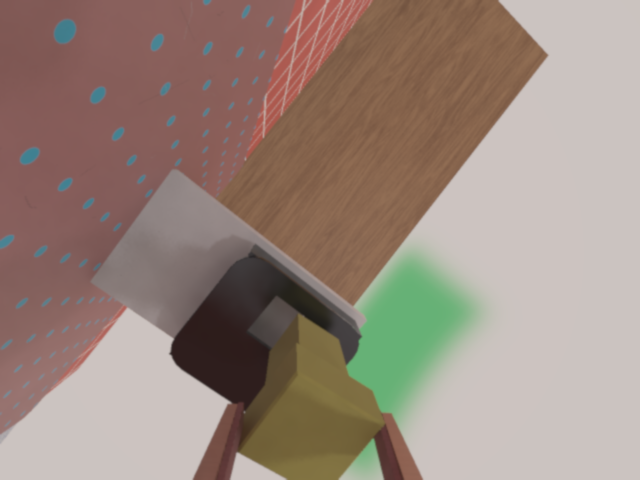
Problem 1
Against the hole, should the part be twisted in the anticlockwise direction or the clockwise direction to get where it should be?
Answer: clockwise
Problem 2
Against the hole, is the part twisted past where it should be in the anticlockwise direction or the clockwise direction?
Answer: anticlockwise
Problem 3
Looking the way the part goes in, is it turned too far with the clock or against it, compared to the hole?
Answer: Against it
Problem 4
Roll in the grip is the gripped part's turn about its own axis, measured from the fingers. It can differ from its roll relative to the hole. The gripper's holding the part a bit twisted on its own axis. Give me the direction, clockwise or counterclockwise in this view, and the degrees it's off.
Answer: Clockwise, 31°
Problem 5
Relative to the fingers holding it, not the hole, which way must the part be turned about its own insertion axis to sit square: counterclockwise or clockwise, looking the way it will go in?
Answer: Counterclockwise
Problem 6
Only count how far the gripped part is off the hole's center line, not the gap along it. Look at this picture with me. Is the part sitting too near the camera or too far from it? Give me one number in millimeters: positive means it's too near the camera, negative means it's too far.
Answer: -6 mm
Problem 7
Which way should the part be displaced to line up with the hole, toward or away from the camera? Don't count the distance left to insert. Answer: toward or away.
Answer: toward
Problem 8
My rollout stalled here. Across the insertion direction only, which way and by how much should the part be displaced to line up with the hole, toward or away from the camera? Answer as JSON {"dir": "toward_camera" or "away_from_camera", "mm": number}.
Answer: {"dir": "toward_camera", "mm": 6}
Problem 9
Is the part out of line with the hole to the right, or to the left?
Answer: right
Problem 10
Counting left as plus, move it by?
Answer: 14 mm
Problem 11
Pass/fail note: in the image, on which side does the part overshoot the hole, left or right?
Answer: Right
